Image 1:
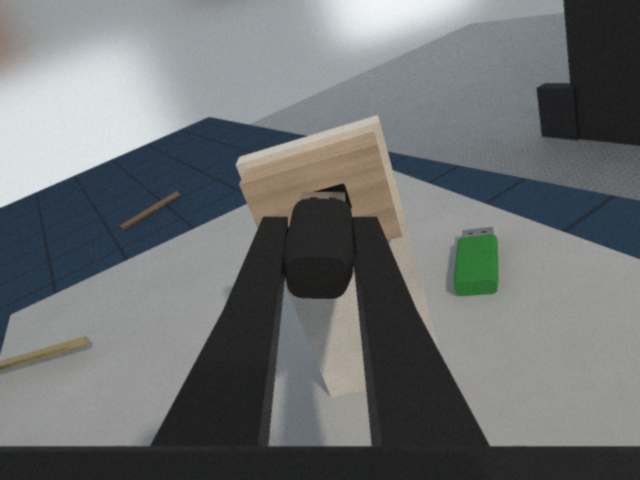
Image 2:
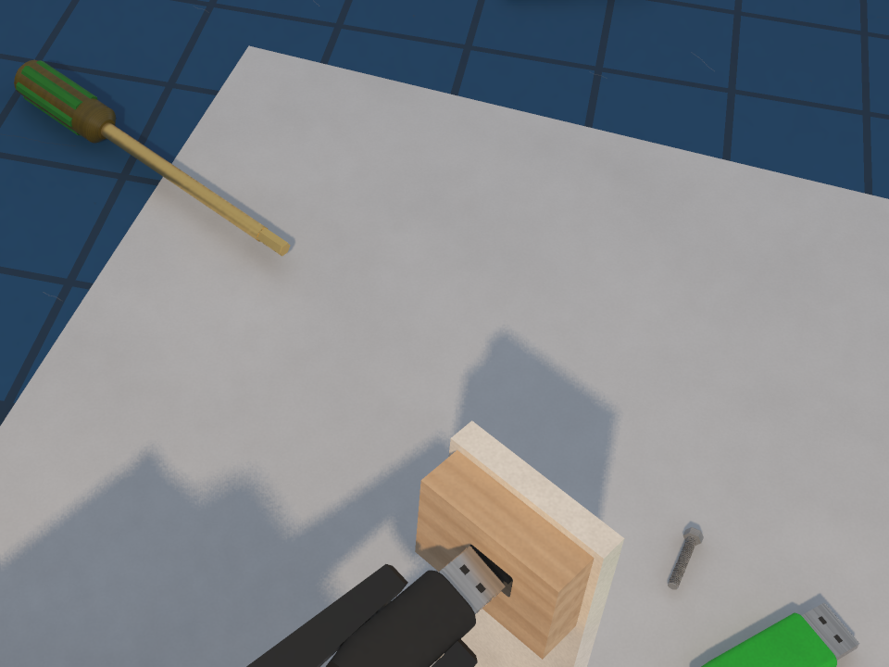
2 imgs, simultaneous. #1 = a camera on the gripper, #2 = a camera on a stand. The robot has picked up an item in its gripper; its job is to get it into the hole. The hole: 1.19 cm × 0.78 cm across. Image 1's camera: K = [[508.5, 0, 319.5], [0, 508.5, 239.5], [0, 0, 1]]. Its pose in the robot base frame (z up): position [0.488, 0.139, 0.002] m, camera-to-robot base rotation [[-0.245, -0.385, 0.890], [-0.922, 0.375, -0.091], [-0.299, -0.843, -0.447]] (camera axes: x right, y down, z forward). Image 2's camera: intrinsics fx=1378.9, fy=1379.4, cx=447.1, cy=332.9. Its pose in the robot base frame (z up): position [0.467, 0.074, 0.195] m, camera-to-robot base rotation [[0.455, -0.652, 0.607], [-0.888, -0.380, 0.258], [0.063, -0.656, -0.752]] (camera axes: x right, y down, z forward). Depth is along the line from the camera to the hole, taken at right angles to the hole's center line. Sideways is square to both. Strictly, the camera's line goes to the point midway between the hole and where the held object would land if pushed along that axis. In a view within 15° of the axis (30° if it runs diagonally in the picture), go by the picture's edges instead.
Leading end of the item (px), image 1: (323, 204)
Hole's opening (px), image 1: (327, 202)
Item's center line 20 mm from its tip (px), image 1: (320, 237)
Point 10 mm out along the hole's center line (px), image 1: (326, 218)
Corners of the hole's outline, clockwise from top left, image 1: (301, 195), (344, 182), (352, 208), (310, 220)
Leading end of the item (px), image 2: (482, 571)
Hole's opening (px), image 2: (490, 570)
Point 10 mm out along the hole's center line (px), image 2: (457, 601)
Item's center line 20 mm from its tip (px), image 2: (415, 630)
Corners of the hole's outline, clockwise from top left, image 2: (470, 543), (513, 578), (509, 598), (467, 563)
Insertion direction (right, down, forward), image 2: [0.68, -0.52, 0.51]
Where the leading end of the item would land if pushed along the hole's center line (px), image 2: (486, 567)
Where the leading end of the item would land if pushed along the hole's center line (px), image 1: (323, 202)

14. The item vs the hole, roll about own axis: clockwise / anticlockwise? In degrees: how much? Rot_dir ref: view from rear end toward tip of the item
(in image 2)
17° clockwise

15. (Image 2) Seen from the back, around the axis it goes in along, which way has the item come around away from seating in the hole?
Clockwise

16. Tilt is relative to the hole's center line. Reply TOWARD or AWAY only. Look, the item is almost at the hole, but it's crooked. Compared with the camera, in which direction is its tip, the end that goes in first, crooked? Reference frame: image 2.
AWAY

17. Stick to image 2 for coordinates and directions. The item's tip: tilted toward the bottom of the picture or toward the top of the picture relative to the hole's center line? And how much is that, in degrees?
1° down
